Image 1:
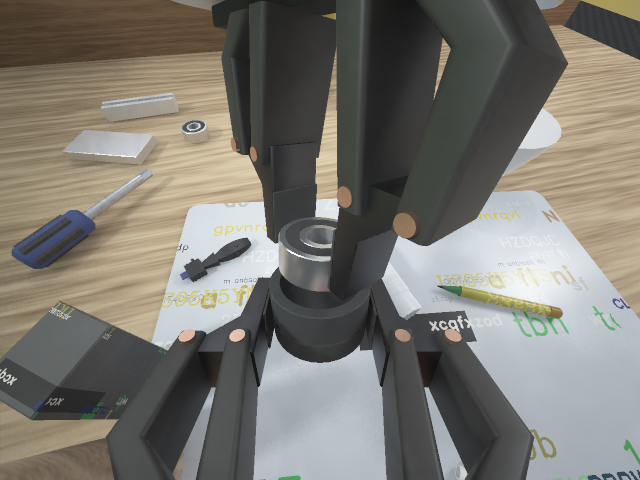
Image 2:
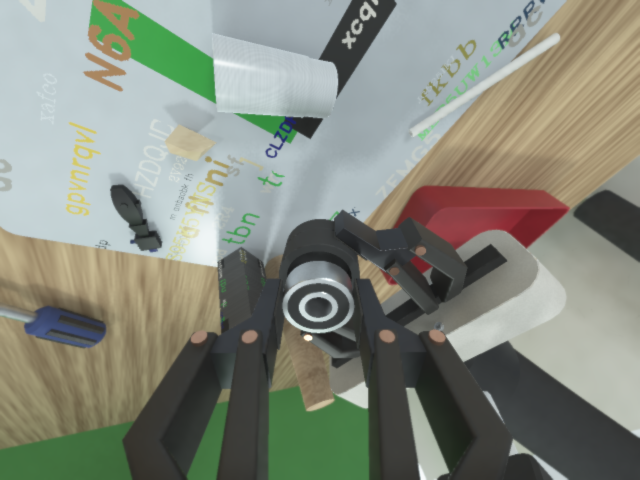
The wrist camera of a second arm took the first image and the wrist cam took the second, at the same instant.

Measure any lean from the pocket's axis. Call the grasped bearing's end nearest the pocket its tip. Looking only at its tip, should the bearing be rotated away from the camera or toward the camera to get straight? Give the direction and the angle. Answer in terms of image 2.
Toward the camera, 4°
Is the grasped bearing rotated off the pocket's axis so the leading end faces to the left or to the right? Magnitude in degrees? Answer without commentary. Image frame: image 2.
left, 2°
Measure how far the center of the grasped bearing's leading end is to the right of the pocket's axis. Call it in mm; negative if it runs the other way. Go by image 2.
-0.1
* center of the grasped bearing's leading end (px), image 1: [319, 263]
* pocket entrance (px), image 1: [320, 279]
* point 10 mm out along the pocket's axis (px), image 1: [320, 257]
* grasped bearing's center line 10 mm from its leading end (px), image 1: [322, 240]
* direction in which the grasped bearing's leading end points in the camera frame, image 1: [-0.08, 0.86, 0.51]
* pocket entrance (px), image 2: [319, 277]
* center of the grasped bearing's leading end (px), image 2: [318, 288]
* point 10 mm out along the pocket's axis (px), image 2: [318, 293]
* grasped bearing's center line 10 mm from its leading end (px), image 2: [318, 304]
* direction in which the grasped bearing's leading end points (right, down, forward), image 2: [-0.01, -0.49, 0.87]
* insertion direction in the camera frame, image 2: [0.04, -0.54, 0.84]
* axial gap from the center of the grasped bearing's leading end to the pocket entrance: 7.2 mm
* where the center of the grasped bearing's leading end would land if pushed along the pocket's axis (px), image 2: [319, 277]
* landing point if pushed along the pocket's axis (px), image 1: [319, 279]
